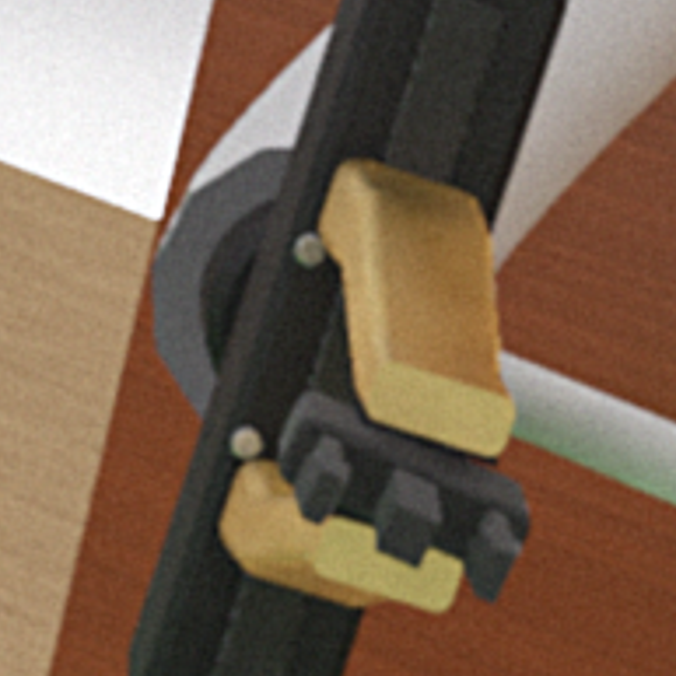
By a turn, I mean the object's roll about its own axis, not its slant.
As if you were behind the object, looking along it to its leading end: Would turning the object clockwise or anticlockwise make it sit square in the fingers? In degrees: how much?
6° clockwise

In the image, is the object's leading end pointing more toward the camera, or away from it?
toward

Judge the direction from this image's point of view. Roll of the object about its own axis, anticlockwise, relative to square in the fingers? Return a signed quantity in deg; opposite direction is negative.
-6

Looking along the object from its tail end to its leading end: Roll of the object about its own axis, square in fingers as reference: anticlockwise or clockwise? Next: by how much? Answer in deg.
6° anticlockwise
